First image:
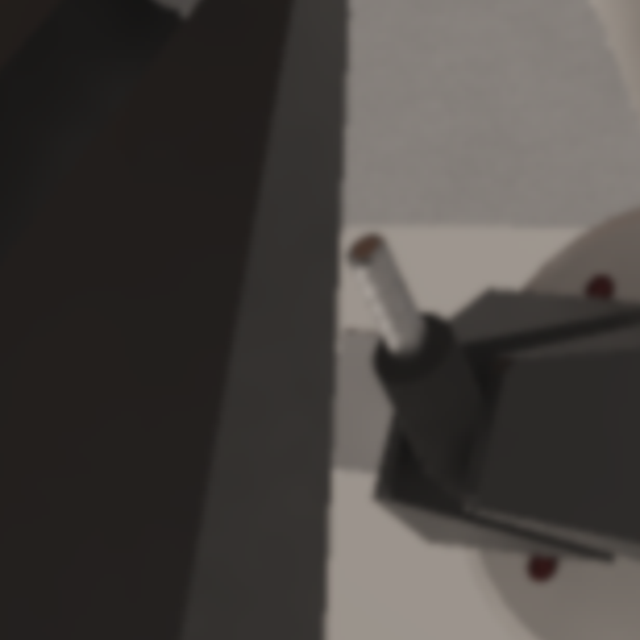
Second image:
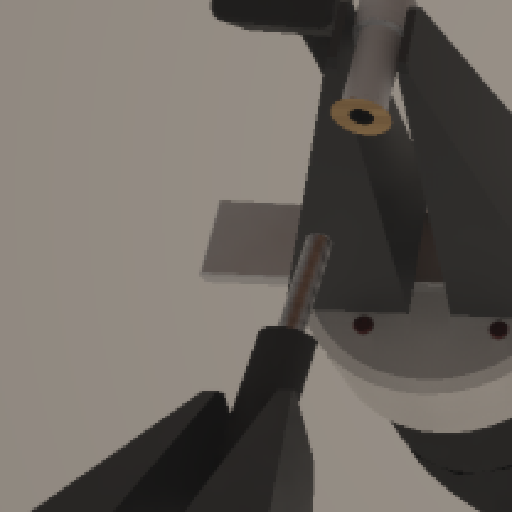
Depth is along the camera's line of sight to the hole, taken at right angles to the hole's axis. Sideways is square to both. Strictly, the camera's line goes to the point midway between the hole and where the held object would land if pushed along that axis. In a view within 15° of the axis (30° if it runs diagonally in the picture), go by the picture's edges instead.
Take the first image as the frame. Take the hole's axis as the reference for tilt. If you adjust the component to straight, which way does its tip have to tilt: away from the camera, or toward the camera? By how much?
Toward the camera, 3 degrees
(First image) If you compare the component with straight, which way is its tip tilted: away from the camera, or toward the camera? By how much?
Away from the camera, 3 degrees
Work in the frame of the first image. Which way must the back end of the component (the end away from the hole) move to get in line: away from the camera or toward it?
Away from the camera
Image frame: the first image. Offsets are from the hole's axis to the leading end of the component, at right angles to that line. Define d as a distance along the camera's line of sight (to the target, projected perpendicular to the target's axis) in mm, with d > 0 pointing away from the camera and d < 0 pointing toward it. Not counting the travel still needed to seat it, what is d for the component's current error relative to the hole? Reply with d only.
2.4
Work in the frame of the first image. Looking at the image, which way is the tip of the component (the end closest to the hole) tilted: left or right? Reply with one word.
left
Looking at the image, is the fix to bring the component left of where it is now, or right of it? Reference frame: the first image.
The fix is to bring it left.
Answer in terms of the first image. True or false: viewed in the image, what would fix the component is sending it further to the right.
False
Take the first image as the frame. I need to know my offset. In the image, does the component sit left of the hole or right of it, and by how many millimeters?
Right of it, 2.2 mm
